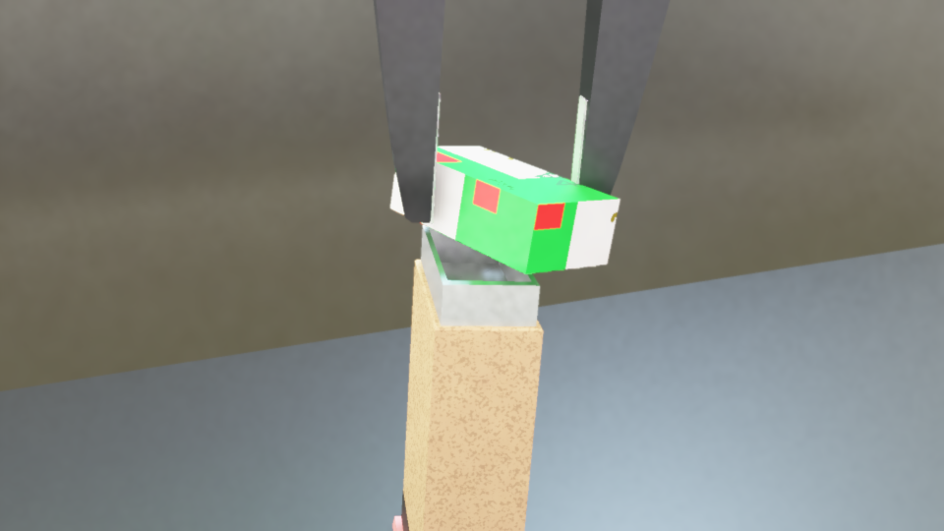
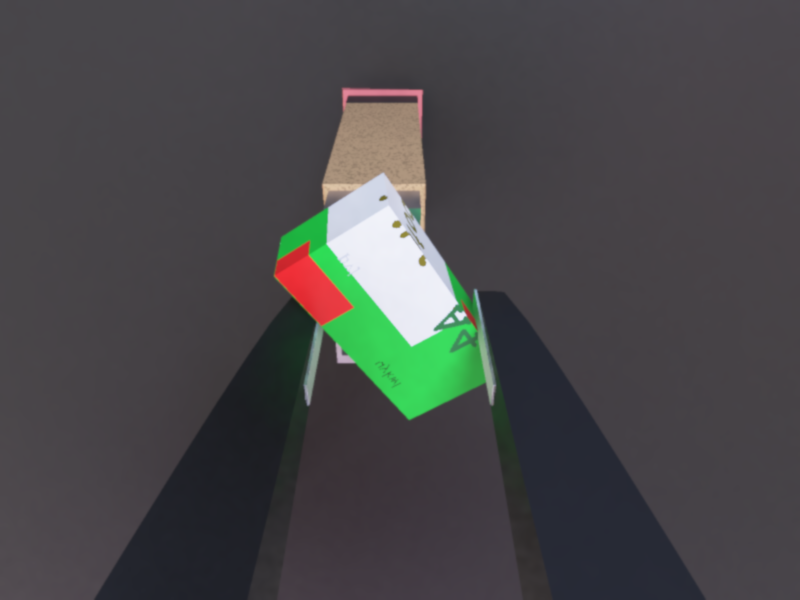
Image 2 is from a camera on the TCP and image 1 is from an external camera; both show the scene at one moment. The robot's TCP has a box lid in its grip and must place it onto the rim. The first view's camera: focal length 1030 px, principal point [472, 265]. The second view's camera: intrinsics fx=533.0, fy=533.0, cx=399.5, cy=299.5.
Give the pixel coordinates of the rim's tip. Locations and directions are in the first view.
[476, 253]

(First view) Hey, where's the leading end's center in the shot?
[494, 235]

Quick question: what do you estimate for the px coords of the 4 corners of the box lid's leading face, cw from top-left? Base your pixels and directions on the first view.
[390, 209], [469, 204], [606, 264], [525, 274]

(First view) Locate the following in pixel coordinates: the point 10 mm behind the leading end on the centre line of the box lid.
[500, 202]

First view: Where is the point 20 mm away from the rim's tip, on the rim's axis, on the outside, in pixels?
[481, 185]

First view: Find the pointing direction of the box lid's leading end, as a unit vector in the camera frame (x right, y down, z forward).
[-0.15, 0.94, 0.30]

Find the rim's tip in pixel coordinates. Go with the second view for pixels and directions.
[375, 293]

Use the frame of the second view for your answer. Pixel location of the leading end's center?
[394, 286]

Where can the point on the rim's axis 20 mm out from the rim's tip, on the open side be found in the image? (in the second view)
[372, 336]

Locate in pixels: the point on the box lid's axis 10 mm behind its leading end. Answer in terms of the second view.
[397, 307]

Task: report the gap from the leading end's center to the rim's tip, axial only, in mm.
4

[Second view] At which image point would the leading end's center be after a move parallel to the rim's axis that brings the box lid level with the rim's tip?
[394, 279]

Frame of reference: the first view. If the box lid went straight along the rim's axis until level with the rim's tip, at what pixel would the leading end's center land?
[493, 248]

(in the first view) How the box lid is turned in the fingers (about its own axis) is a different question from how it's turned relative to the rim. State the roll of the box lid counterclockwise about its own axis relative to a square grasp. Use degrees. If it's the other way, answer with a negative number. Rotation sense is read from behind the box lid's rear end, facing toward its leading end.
32

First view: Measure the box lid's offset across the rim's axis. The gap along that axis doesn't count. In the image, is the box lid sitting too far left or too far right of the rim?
Right

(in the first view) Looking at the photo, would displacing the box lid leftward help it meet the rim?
Yes

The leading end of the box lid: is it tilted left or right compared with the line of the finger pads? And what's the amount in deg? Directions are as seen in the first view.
5° left

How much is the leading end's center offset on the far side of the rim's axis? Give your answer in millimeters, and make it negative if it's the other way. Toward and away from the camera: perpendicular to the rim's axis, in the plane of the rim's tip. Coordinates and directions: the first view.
6

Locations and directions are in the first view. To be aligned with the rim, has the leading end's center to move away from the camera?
no

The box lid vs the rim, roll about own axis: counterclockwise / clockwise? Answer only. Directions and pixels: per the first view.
counterclockwise

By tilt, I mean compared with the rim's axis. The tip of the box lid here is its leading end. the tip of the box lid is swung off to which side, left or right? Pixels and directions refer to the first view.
left

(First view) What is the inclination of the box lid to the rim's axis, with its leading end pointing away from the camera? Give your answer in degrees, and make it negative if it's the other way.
-1

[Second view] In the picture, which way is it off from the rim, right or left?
right

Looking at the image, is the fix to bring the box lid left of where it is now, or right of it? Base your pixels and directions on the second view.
The fix is to bring it left.
